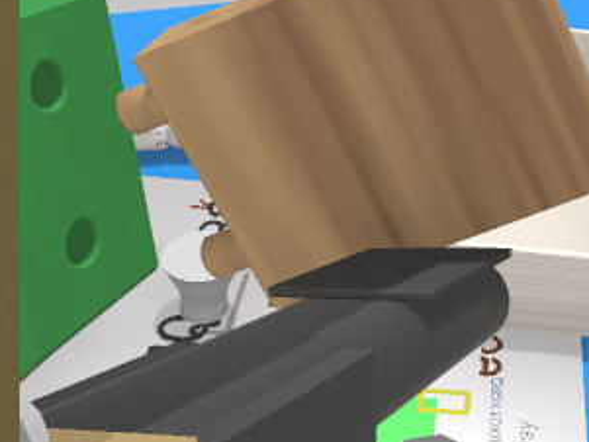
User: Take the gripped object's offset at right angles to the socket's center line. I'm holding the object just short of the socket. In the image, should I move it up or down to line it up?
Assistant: up

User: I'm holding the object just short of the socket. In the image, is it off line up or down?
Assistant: down

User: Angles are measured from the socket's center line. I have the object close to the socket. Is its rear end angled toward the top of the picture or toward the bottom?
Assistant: Top

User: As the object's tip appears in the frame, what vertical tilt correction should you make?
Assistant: Tip tilted up

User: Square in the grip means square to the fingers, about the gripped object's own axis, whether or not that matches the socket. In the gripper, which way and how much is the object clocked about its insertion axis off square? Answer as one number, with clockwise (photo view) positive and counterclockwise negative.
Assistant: -22°

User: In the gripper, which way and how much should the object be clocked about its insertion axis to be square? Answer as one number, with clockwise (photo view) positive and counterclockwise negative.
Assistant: 22°

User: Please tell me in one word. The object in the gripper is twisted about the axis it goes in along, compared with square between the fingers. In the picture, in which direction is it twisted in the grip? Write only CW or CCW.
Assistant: CCW

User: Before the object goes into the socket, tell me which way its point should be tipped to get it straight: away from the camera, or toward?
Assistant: Away

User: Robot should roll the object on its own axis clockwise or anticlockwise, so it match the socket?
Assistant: clockwise

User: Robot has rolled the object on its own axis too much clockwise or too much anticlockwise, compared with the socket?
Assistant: anticlockwise

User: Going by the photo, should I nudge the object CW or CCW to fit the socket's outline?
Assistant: Nudge it 5° CW.

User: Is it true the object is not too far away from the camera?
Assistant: No

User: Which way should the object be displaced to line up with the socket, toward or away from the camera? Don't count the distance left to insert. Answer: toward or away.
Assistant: toward

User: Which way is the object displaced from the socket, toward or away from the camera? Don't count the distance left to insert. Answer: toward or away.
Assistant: away
